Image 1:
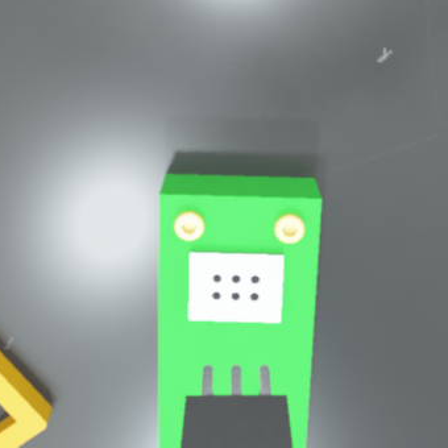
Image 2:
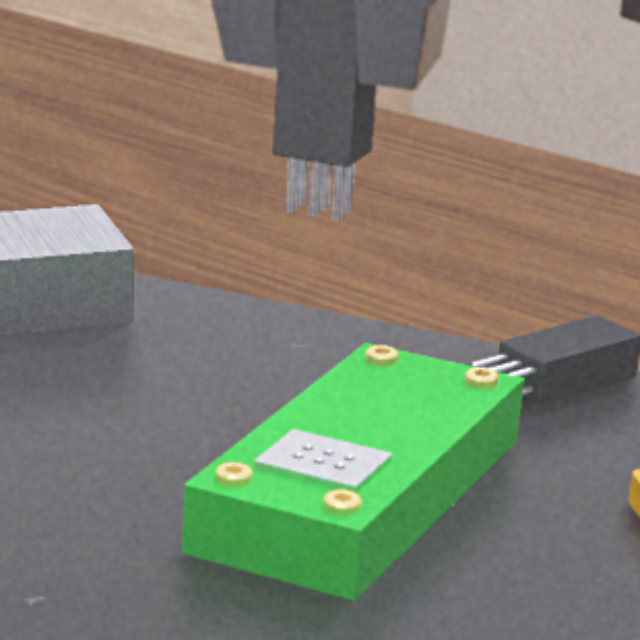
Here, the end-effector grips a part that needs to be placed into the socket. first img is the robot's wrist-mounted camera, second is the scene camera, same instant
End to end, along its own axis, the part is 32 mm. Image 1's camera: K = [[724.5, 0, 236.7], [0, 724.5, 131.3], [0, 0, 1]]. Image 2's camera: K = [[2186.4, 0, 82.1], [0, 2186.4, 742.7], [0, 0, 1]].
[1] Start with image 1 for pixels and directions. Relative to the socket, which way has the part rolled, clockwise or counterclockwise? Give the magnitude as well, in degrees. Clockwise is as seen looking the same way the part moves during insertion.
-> counterclockwise, 1.7°
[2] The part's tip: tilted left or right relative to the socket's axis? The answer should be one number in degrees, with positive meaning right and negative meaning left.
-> -0.3
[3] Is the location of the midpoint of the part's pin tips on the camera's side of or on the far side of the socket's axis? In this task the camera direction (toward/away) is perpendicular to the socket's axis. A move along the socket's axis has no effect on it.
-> camera's side
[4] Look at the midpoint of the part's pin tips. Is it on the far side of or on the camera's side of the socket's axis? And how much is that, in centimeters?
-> camera's side, 0.84 cm
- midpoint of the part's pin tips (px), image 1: (236, 381)
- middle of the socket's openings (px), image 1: (235, 288)
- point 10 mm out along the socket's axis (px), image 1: (235, 315)
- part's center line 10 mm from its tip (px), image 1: (236, 434)
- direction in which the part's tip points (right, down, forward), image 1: [0.00, -0.26, 0.96]
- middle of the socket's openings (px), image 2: (323, 457)
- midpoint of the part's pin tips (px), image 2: (318, 211)
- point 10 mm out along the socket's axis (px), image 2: (328, 396)
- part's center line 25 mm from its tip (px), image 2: (330, 30)
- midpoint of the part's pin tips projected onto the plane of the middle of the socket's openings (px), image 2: (300, 477)
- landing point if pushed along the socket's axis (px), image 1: (236, 246)
